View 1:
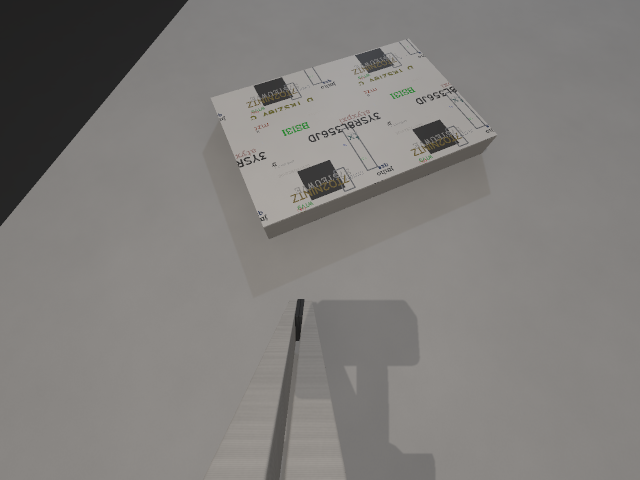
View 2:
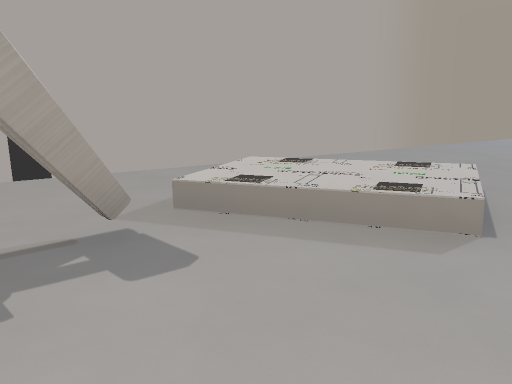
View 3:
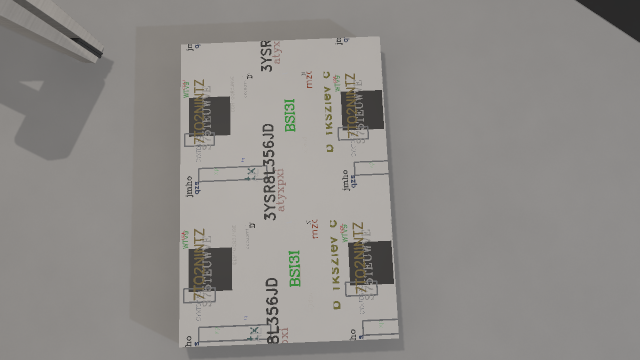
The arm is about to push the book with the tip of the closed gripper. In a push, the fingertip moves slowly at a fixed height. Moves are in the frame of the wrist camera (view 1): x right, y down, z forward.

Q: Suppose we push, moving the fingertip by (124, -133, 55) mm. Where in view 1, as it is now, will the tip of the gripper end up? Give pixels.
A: (462, 123)

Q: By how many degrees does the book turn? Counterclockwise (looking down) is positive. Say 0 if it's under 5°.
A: 14

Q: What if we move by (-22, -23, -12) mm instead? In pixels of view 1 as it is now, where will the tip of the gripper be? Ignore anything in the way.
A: (259, 273)

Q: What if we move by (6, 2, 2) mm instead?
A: (312, 312)
